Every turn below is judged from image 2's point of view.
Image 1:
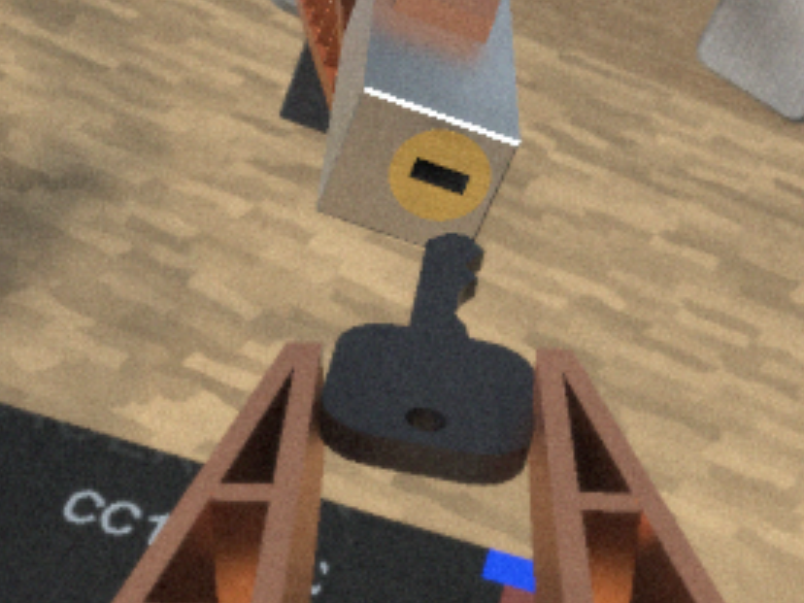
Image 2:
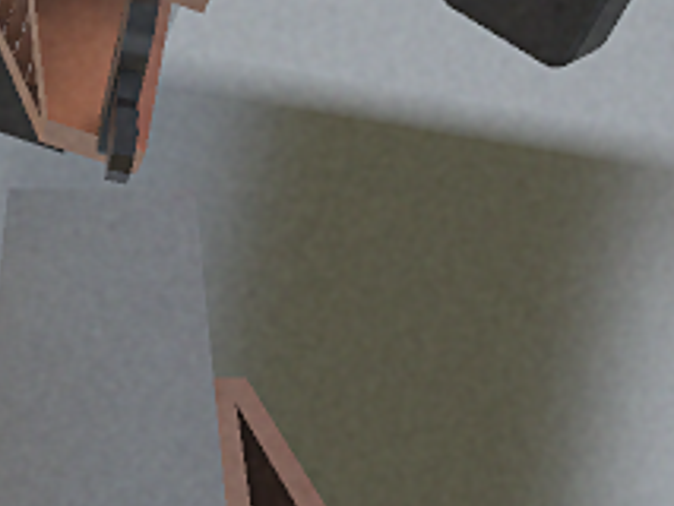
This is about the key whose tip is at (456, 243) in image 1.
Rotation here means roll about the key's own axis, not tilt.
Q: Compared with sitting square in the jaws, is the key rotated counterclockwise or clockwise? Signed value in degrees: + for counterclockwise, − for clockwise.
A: 8
